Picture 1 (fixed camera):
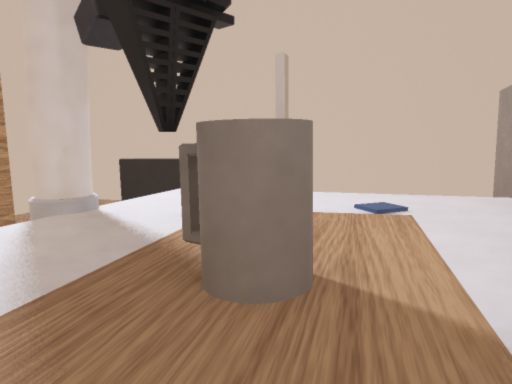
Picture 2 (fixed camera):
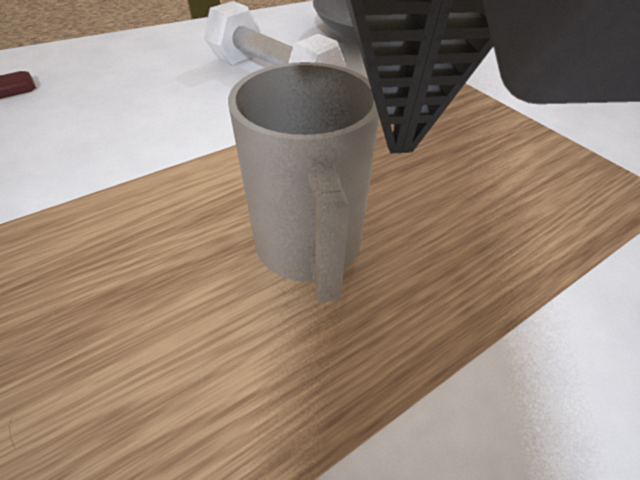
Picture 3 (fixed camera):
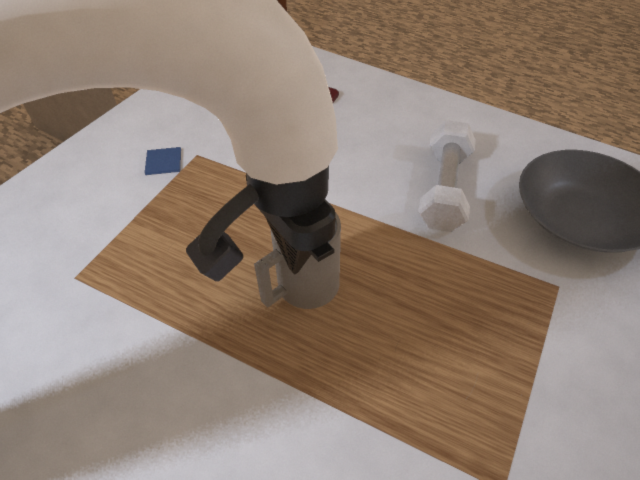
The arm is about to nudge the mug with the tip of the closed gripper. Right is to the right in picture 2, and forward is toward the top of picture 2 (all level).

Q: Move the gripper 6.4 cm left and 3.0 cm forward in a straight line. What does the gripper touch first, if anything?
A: The mug
